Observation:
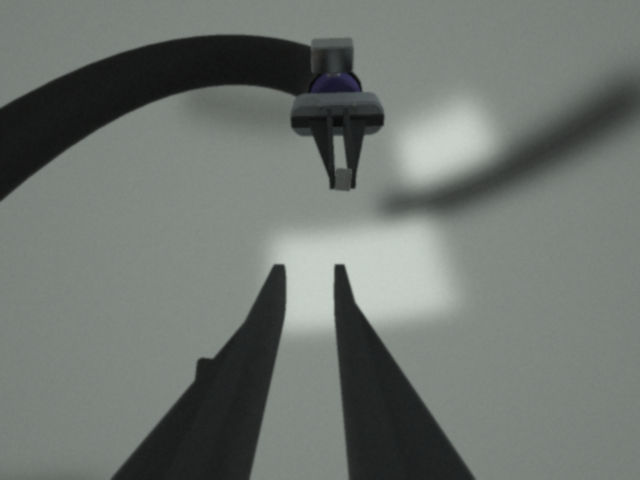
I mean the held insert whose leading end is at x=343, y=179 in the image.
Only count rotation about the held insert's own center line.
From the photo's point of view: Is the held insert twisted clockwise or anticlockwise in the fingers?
Clockwise

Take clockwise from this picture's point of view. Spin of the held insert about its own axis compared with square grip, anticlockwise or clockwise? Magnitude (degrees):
6° clockwise

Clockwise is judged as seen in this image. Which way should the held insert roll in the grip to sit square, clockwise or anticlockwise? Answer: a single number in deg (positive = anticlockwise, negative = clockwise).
6

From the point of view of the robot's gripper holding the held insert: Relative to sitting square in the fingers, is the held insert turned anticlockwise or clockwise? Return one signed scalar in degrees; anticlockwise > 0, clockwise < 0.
6
